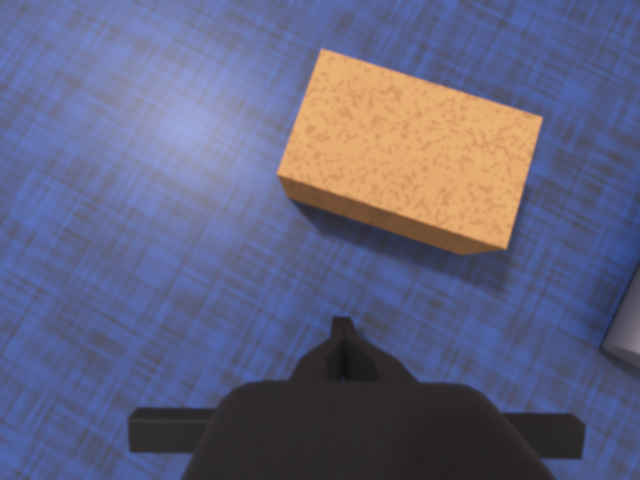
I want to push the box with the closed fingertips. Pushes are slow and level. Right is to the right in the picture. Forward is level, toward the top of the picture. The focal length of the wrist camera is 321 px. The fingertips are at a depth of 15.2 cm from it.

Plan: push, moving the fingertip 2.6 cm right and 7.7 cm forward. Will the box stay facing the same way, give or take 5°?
Yes.

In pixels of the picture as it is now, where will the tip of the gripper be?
[392, 176]

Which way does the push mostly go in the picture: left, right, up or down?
up

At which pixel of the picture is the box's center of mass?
[398, 162]

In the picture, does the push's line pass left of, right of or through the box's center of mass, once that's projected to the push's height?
Through it

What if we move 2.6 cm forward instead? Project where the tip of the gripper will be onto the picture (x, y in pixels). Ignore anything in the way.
[340, 279]

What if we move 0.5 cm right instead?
[351, 335]
